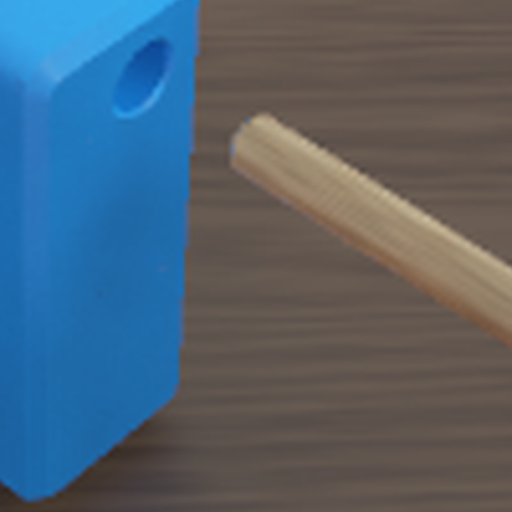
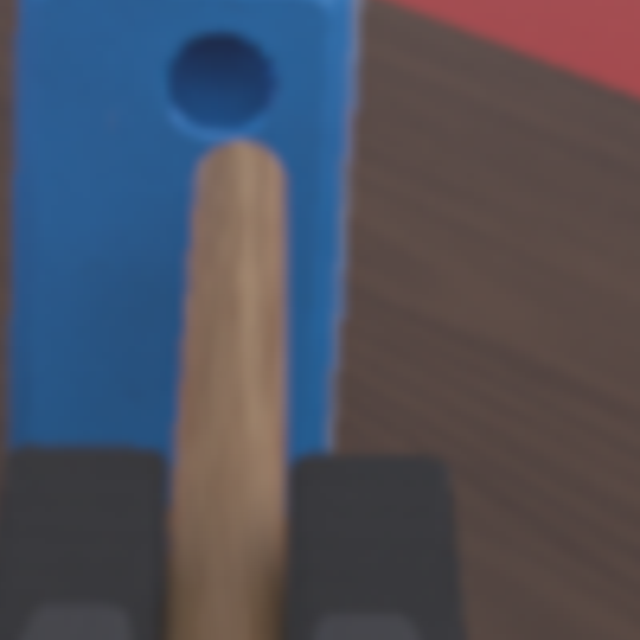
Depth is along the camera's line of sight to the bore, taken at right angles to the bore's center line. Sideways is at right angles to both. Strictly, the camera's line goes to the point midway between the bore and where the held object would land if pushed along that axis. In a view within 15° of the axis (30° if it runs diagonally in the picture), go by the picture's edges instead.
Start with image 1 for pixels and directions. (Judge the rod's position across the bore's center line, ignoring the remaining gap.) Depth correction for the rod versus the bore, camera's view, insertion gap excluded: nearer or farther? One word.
nearer
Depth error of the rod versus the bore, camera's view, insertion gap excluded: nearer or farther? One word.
farther
